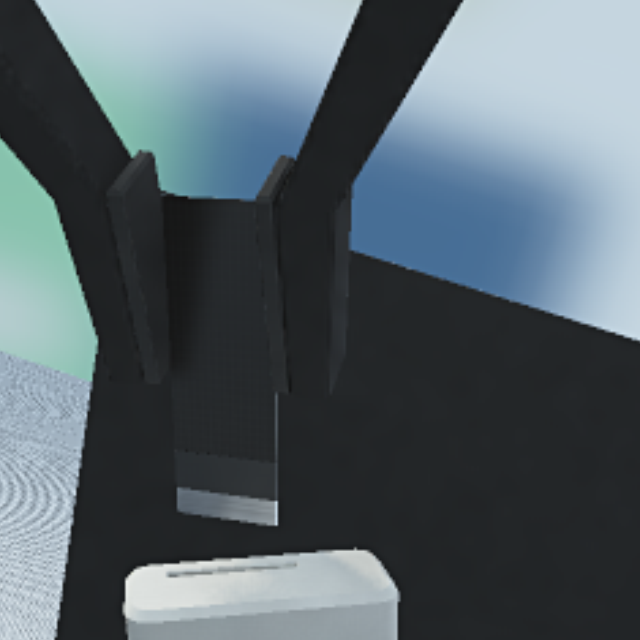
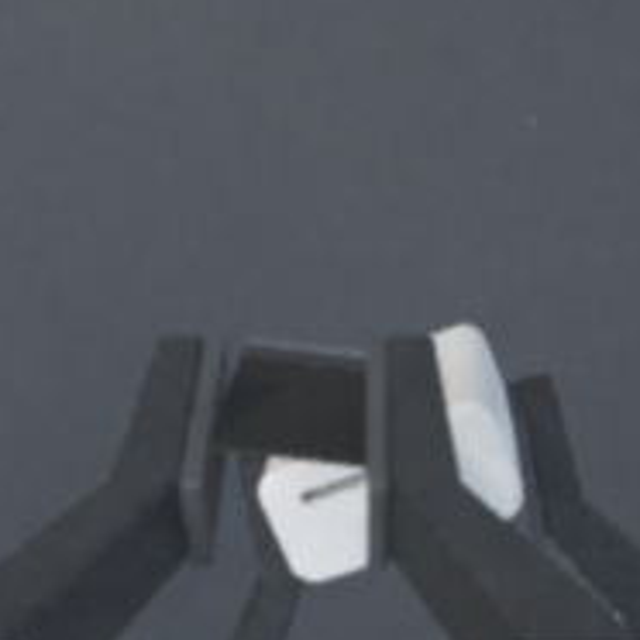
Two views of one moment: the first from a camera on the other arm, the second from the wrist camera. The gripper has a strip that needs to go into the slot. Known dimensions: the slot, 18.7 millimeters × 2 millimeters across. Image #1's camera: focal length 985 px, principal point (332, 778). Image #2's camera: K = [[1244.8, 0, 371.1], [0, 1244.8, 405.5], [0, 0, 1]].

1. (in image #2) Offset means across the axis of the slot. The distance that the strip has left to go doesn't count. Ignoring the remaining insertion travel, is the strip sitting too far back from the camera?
No.
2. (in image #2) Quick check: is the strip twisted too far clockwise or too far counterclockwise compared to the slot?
clockwise
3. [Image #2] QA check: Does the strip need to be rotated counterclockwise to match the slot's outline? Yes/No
Yes
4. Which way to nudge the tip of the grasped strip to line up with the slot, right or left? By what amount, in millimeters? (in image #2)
12 mm right
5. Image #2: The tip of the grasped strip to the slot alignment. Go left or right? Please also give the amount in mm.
12 mm right
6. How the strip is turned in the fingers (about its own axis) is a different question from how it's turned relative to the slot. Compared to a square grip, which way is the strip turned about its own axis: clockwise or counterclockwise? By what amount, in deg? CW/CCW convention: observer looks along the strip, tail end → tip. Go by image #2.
7° clockwise
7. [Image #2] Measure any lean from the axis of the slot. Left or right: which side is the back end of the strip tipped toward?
Right
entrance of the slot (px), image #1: (232, 569)
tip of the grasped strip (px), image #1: (227, 518)
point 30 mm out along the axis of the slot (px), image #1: (214, 345)
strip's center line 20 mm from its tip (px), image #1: (224, 388)
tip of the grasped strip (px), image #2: (308, 346)
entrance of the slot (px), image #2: (358, 480)
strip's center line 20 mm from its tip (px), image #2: (300, 388)
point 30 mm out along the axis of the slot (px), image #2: (342, 570)
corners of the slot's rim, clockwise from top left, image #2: (298, 494), (414, 453), (418, 465), (303, 506)
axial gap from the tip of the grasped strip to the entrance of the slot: 1 mm
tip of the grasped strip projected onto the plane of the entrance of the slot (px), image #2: (308, 345)
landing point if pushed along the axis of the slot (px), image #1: (227, 521)
